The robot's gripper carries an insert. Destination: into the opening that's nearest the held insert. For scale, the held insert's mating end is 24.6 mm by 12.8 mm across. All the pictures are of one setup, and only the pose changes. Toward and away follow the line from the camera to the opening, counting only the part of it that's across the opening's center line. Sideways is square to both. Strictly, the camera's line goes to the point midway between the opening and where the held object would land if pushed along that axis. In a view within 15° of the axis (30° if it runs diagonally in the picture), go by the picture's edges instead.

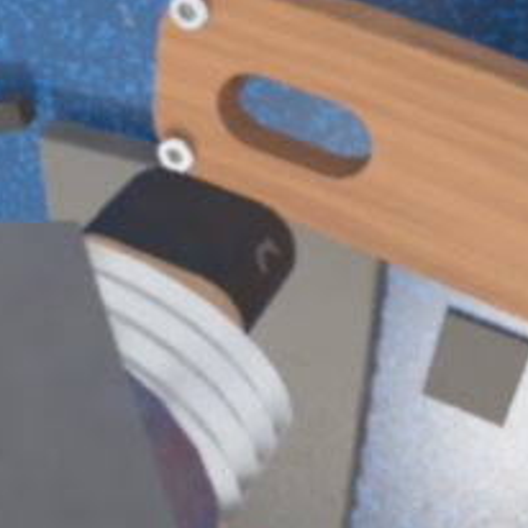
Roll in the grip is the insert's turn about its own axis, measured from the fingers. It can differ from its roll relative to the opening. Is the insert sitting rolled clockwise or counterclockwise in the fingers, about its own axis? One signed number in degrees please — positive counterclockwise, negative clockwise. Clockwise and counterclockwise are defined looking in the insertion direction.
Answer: 0.0

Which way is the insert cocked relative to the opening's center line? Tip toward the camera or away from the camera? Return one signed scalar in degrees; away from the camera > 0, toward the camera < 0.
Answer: 0.0

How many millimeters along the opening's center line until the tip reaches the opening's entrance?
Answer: 26.3 mm

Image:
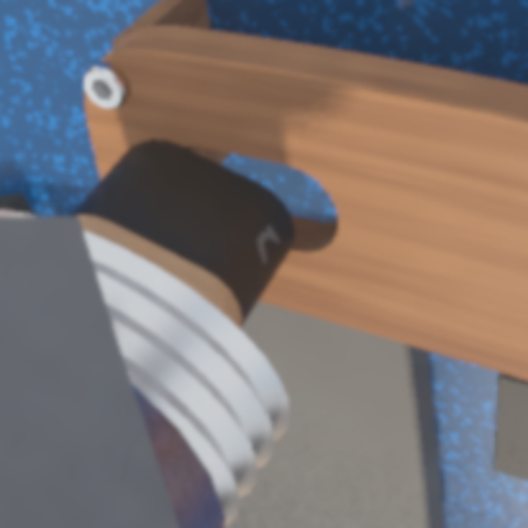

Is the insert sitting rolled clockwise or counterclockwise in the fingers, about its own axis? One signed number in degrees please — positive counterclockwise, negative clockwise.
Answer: -7.4

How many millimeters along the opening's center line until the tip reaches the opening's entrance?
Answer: 0.7 mm

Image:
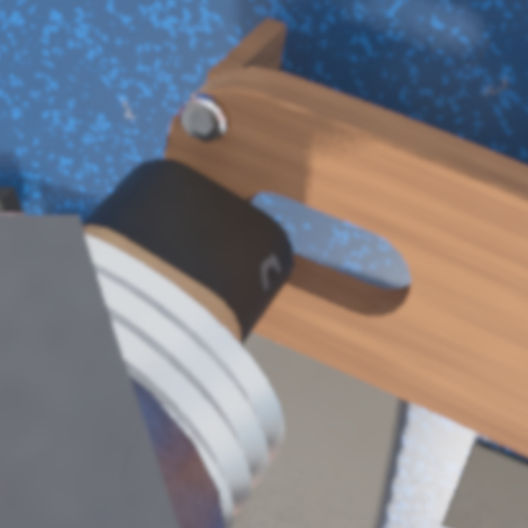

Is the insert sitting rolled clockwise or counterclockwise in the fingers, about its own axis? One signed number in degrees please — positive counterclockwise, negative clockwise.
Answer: -12.6

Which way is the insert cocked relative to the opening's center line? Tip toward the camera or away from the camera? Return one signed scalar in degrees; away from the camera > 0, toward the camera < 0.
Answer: -2.2

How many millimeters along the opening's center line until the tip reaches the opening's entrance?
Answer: 1.8 mm

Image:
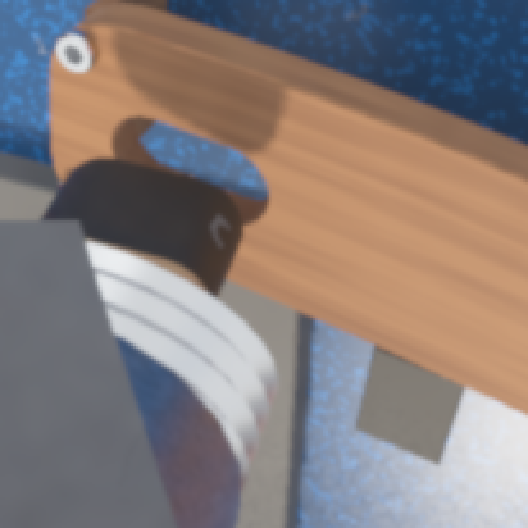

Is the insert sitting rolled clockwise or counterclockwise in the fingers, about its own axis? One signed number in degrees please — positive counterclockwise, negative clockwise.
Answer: +0.1

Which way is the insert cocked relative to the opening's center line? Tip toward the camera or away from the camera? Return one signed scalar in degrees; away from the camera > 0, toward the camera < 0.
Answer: +7.4

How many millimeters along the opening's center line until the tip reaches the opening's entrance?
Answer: 11.0 mm

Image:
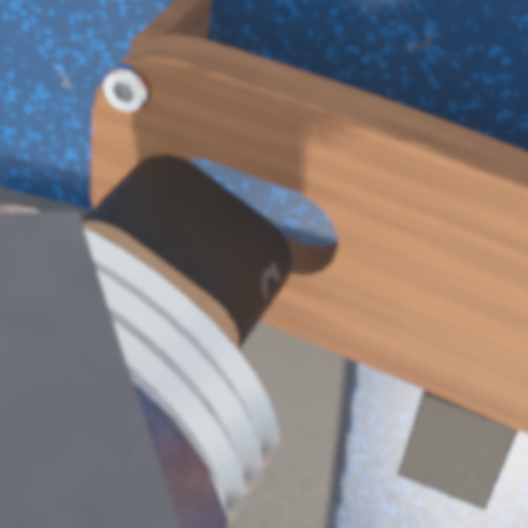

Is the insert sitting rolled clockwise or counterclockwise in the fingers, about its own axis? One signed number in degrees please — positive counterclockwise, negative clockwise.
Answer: -19.9

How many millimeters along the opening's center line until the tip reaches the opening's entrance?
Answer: 1.8 mm

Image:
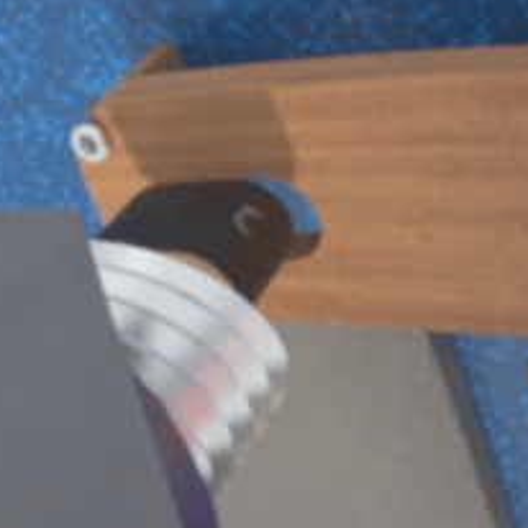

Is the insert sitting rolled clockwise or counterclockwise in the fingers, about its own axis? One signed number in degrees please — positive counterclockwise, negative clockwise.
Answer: +26.6

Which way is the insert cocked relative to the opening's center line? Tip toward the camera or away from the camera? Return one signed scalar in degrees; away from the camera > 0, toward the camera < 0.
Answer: +1.1

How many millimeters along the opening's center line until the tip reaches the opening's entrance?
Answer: 5.2 mm
